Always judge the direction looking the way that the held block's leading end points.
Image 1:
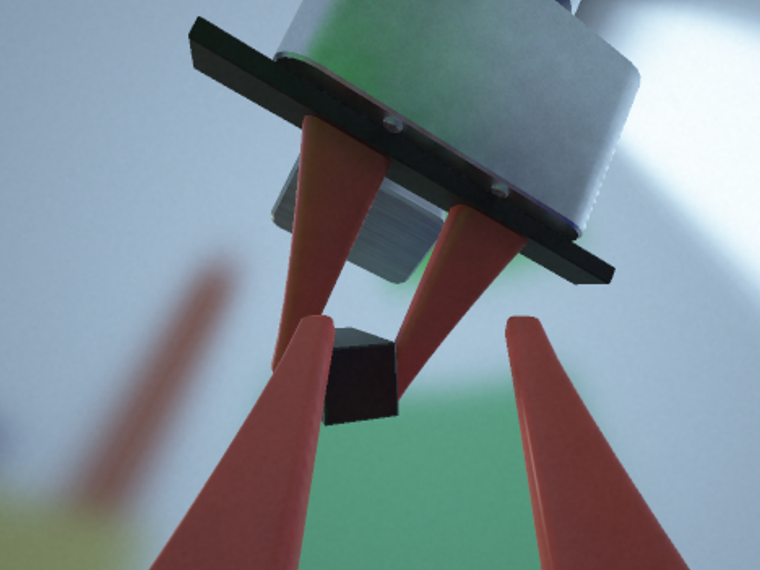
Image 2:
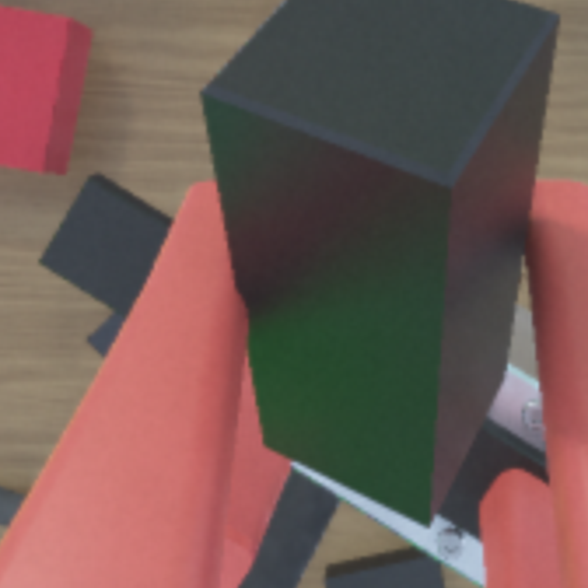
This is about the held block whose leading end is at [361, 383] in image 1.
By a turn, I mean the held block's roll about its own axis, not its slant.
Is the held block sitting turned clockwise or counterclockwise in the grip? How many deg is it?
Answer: 27 degrees clockwise
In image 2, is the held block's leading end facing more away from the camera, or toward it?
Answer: away
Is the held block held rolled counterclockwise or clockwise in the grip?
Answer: clockwise
